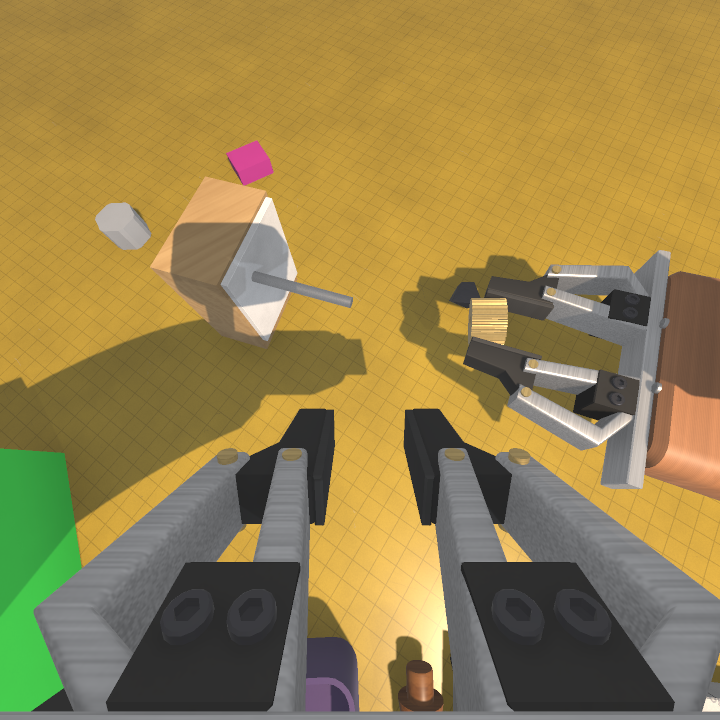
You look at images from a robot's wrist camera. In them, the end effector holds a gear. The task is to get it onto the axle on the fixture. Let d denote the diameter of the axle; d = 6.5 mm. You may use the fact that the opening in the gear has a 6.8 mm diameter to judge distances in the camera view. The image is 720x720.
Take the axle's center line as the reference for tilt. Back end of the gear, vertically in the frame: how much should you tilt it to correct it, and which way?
15°, down
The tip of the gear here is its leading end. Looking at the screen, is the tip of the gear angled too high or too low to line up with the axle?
Too low
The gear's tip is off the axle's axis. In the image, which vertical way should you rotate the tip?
Up
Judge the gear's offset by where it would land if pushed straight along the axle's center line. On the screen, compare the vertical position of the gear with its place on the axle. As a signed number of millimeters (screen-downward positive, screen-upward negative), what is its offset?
-7 mm
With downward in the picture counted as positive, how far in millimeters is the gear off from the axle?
-7 mm
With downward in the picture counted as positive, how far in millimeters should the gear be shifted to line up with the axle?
+7 mm
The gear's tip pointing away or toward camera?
away
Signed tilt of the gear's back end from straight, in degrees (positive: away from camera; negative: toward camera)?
-5°
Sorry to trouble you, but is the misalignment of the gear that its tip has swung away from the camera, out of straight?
Yes
